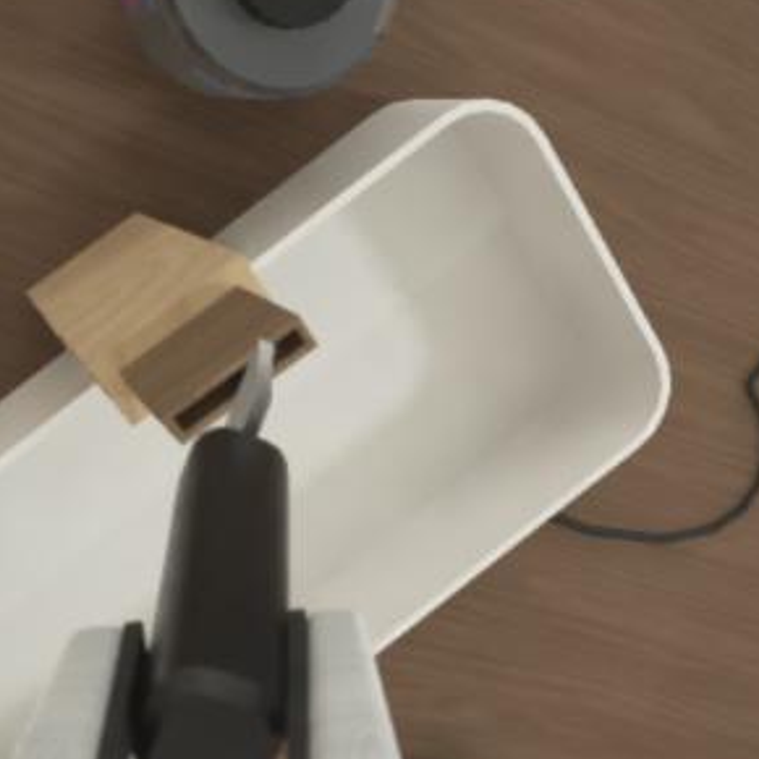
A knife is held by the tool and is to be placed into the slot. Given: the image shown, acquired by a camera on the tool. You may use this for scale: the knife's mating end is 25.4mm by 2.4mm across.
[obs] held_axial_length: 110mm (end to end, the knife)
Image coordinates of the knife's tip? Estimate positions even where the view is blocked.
x=239, y=395

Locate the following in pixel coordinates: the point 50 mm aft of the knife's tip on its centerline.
x=229, y=513

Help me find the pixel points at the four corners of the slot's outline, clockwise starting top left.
x=173, y=418, x=296, y=327, x=306, y=343, x=184, y=433

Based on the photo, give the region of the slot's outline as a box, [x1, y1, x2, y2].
[173, 327, 306, 433]

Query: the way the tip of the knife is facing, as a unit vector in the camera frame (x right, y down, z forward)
[-0.05, -0.49, 0.87]

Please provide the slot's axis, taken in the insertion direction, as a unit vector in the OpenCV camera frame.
[-0.31, -0.34, 0.89]

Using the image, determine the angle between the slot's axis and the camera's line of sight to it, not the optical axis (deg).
16°

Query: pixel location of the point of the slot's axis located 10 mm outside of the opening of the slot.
x=254, y=390

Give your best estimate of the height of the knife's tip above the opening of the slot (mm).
6 mm

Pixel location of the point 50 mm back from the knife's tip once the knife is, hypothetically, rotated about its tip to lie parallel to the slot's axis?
x=322, y=459

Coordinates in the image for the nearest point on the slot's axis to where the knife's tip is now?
x=248, y=386

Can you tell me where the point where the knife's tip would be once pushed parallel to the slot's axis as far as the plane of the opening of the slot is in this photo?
x=232, y=389

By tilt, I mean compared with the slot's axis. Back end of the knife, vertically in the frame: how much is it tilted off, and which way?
8°, down

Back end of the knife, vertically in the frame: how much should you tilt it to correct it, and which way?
8°, up

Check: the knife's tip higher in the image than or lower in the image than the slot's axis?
lower

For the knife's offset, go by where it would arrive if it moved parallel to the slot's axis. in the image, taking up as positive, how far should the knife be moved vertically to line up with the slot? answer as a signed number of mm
+2 mm

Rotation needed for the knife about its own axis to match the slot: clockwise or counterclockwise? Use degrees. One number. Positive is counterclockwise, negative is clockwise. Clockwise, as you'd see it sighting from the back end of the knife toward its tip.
-36

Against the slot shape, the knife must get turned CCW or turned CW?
CW

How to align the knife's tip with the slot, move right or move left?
right

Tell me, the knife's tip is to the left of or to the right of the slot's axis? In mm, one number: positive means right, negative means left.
-1

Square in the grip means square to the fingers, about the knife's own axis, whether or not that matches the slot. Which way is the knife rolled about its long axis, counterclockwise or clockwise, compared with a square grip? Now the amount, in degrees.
clockwise, 26°

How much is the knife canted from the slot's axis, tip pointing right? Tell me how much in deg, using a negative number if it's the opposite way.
15
